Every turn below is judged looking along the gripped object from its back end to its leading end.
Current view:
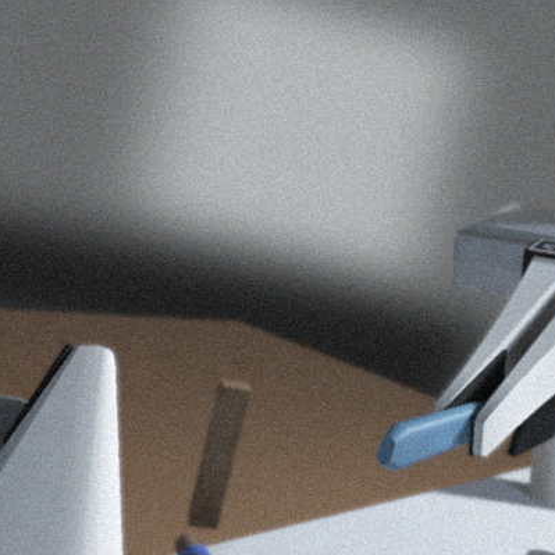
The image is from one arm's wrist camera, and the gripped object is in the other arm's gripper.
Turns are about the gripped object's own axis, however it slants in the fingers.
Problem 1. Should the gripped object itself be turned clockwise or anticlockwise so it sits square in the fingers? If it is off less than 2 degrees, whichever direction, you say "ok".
Clockwise

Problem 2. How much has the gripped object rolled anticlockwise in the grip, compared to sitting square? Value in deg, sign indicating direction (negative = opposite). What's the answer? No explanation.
+8.5
